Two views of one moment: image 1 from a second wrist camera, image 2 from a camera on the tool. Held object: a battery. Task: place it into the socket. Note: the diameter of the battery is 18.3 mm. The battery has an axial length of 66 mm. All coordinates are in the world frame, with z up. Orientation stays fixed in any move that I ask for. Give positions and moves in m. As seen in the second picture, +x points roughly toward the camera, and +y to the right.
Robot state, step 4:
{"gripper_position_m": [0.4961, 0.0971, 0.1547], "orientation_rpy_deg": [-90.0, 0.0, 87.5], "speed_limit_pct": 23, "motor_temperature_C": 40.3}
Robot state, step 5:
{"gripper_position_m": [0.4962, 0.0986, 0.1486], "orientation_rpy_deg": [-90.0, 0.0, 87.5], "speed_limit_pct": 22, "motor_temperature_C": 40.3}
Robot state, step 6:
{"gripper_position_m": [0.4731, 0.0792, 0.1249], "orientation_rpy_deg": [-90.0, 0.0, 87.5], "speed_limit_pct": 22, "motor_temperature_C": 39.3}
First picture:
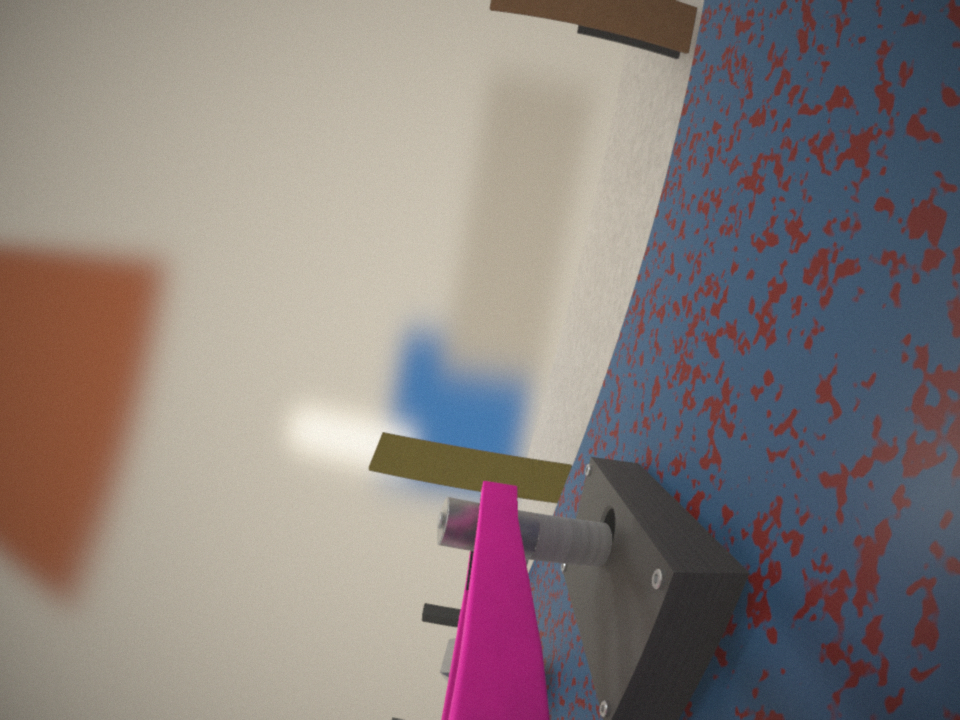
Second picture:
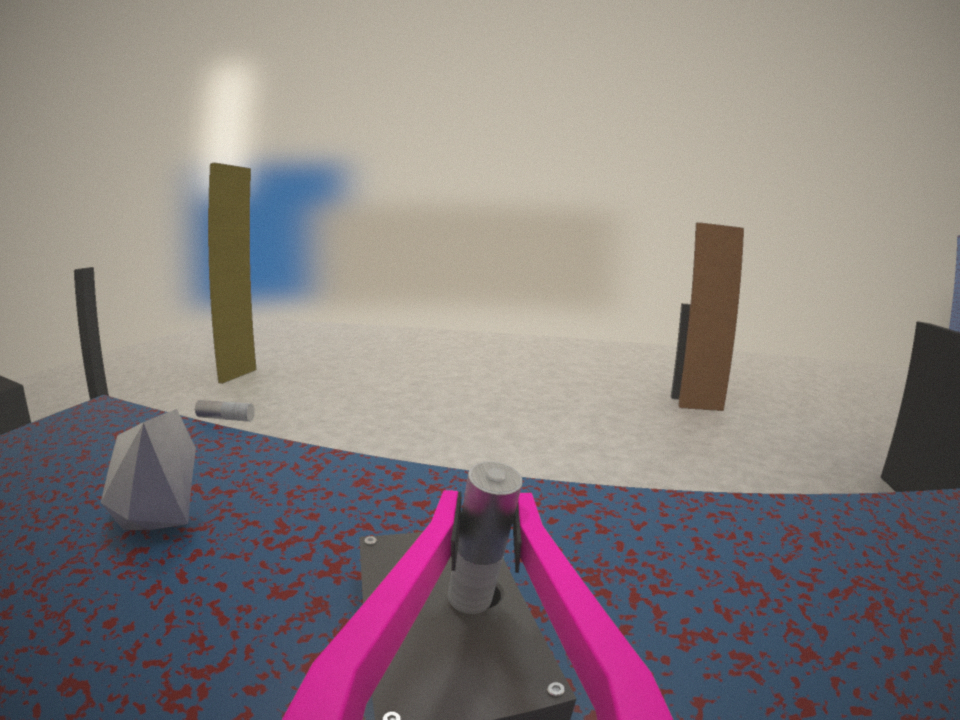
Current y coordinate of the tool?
0.0792 m
